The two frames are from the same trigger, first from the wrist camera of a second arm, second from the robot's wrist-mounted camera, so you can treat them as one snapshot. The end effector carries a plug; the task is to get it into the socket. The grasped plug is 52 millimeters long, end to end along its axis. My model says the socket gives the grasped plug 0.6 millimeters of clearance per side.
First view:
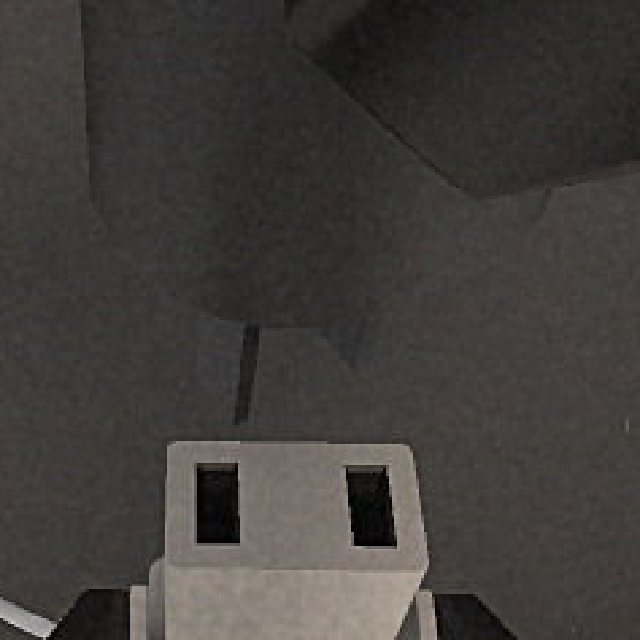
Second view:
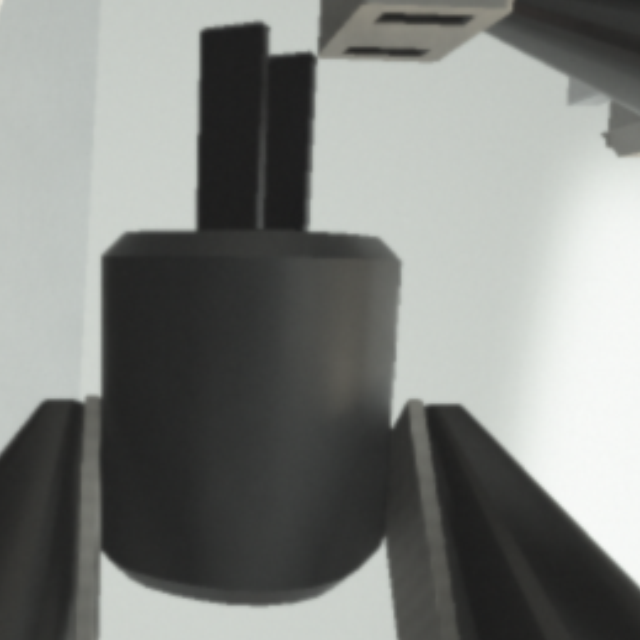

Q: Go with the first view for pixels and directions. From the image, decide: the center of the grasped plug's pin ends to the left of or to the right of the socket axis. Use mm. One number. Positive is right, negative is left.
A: -3
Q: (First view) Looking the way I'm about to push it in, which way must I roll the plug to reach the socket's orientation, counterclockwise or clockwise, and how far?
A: Clockwise, 30°.
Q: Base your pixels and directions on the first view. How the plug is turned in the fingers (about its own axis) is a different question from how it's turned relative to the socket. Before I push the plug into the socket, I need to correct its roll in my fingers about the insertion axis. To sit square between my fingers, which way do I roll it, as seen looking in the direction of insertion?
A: Clockwise
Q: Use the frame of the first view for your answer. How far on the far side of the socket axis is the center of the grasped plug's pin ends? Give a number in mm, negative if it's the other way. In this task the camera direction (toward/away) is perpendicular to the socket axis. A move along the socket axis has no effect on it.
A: 13
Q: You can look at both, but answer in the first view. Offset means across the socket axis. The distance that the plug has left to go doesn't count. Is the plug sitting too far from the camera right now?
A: Yes
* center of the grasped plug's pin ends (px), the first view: (281, 375)
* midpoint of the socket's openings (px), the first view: (293, 503)
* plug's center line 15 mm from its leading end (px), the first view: (306, 237)
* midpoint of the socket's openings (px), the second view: (403, 36)
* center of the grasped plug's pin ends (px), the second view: (261, 40)
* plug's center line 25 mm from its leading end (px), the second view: (252, 302)
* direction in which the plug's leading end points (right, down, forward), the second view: [0.02, -0.98, -0.19]
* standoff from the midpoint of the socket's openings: 1 mm
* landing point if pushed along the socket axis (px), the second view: (262, 32)
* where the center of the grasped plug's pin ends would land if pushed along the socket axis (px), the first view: (281, 381)
